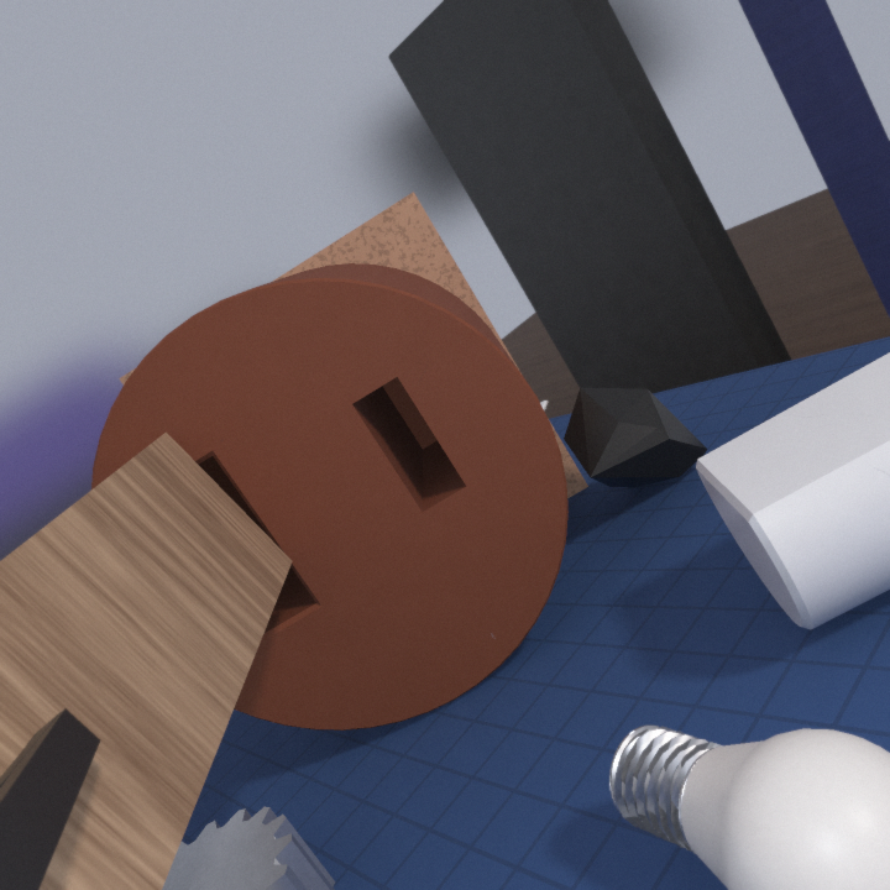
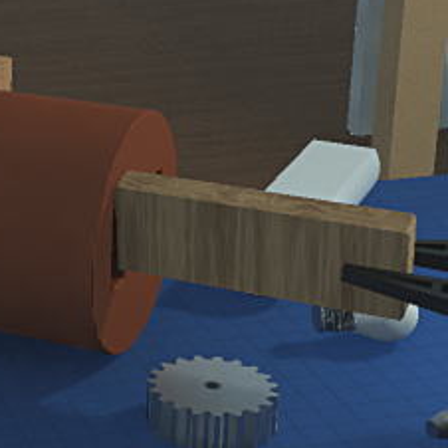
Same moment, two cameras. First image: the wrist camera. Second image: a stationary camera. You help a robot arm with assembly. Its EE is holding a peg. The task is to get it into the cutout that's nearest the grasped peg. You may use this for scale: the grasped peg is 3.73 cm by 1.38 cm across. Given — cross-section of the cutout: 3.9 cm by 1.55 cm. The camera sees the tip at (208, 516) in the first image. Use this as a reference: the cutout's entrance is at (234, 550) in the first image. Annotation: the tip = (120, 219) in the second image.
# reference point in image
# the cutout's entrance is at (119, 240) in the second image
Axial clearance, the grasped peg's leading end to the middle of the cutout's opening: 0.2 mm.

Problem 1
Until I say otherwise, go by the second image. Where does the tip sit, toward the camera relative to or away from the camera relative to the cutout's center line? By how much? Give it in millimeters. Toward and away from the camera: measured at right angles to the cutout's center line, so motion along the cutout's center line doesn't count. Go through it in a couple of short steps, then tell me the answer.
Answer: The second image: tip at (120, 219), cutout at (119, 240)
The first image: tip at (208, 516), cutout at (234, 550)
Let g be the gap along the axis, d the offset away from the second image's camera, and s the offset downward in the second image
s ≈ -8.3 mm
In the second image it looks -1.1 mm out along the axis: 0.95 g + 0.31 d = -1.1
In the first image it looks -8.3 mm across the axis (right is positive): 0.78 d + 0.63 s = -8.3
Solving: g = 0.1 mm, d = -3.9 mm
So: 3.9 mm toward
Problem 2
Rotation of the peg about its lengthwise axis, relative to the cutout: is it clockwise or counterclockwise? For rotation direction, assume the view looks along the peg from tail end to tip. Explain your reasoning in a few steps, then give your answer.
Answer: Across its tip, its midline runs from (118, 180) to (121, 256)
Matched to the cutout, that would run from (121, 177) to (118, 260)
So it's rolled about 9° counterclockwise
So: Counterclockwise
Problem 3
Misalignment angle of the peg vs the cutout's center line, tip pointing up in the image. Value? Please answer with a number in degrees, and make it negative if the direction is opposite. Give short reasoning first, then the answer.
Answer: Tip at (120, 219)
50 mm back along its center line: (246, 240)
If it were straight, that would be at (246, 240)
The difference has a component of 0.0 px up in the image
At about 2.65 px/mm, that's 0.0 / 2.65 = 0.0 mm
Its tail end leans asin(0.0 / 50) = 0° that way
So: 0
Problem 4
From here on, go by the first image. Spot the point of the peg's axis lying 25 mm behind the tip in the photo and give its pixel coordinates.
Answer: (173, 562)
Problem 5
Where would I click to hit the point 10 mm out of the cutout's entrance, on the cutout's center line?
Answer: (223, 569)
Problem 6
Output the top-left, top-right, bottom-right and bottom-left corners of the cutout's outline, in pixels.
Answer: (150, 494), (211, 456), (315, 605), (256, 639)
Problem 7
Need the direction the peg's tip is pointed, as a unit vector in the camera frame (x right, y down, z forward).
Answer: [-0.02, -0.23, 0.97]
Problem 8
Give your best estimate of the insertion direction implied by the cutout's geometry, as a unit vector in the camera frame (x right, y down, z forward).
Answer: [-0.02, -0.23, 0.97]
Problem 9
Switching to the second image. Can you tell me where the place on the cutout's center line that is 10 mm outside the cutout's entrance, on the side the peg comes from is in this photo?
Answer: (143, 244)
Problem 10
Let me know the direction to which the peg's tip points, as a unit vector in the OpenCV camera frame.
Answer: [-0.87, -0.14, 0.48]
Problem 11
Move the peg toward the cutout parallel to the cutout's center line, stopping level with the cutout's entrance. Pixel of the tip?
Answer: (119, 219)
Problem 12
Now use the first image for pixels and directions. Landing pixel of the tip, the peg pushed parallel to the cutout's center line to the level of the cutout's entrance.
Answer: (208, 516)
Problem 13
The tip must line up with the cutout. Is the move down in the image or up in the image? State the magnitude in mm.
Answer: 7.7 mm down
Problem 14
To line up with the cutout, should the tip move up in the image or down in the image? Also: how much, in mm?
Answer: 7.7 mm down
